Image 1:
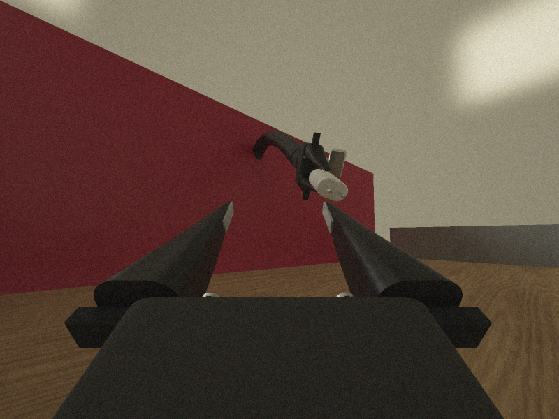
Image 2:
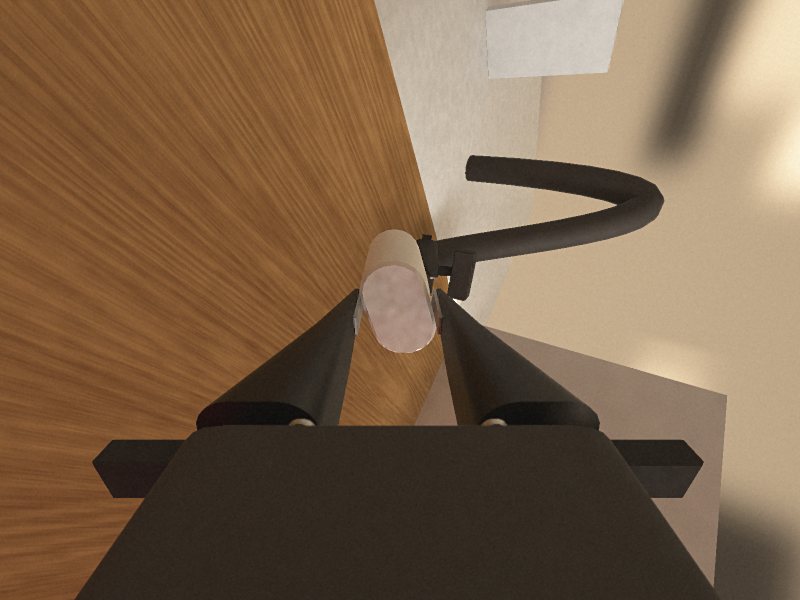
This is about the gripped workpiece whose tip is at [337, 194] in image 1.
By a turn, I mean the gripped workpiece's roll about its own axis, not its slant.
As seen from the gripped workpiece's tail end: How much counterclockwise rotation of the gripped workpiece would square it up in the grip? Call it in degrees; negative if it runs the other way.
-16
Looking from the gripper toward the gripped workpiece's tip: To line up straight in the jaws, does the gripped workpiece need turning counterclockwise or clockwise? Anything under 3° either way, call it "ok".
Clockwise
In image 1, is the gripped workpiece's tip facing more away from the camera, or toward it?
Toward
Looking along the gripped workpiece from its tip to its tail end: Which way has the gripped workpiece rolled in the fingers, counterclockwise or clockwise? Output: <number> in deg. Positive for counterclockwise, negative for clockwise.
-16
